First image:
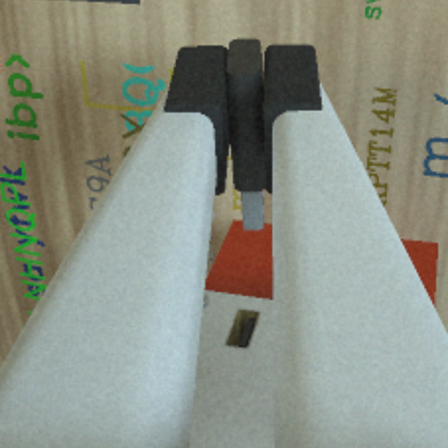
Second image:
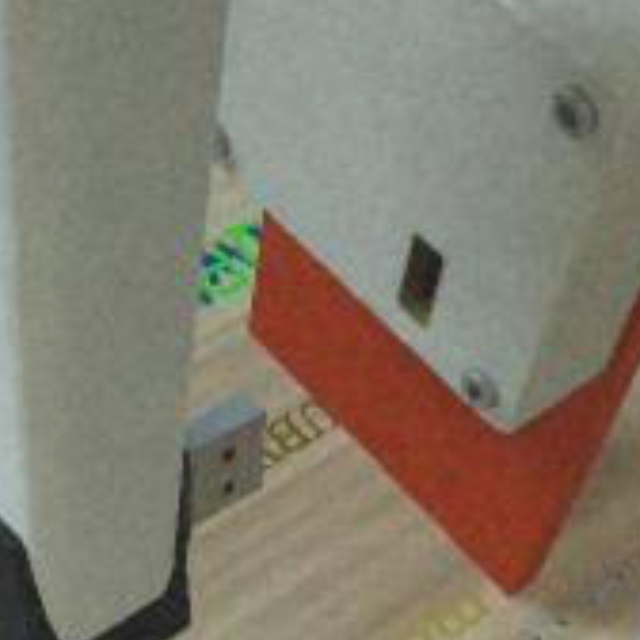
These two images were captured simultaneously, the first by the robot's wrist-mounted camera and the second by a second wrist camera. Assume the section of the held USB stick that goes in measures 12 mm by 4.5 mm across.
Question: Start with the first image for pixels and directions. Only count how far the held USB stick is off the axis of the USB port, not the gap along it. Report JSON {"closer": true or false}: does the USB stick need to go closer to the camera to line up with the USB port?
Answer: {"closer": true}
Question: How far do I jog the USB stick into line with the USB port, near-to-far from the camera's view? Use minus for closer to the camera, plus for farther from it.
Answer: -12 mm
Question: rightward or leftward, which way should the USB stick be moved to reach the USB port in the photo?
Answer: leftward
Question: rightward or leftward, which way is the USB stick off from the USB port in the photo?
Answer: rightward
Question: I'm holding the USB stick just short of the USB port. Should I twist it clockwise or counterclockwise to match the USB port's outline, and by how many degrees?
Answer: Clockwise, 12 degrees.
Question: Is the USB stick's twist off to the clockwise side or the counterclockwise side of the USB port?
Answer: counterclockwise
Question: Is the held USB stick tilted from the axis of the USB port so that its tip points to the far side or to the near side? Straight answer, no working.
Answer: Far side
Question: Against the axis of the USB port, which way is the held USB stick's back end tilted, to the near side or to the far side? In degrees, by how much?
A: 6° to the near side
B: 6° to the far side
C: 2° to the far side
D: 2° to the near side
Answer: A
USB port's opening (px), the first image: [243, 328]
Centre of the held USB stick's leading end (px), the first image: [254, 212]
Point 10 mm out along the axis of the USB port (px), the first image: [241, 295]
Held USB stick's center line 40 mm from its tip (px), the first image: [244, 56]
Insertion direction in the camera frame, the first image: [0.00, 0.88, 0.48]
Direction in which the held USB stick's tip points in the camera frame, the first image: [0.03, 0.82, 0.57]
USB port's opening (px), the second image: [420, 281]
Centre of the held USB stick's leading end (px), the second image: [253, 440]
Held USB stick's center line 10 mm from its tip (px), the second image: [186, 477]
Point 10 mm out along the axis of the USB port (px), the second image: [357, 317]
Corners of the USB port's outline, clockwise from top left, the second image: [415, 232], [445, 258], [425, 328], [397, 302]
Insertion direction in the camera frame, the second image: [0.76, -0.52, 0.39]
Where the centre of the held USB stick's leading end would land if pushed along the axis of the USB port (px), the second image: [402, 349]
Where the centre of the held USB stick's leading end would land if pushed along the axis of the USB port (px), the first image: [255, 293]
